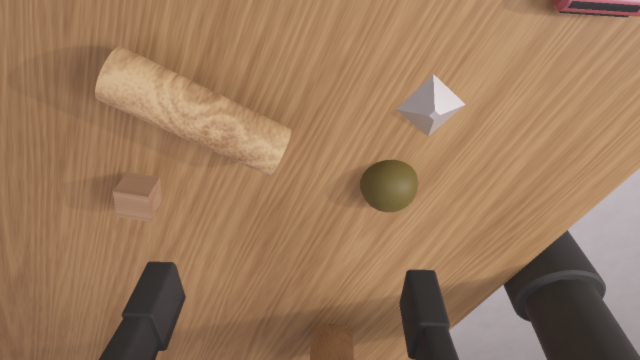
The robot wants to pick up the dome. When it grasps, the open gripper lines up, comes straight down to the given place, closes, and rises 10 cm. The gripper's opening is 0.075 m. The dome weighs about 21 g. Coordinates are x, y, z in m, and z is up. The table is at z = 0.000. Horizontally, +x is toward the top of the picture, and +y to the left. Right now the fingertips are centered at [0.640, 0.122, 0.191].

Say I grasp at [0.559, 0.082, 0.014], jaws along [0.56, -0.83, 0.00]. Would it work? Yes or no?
No
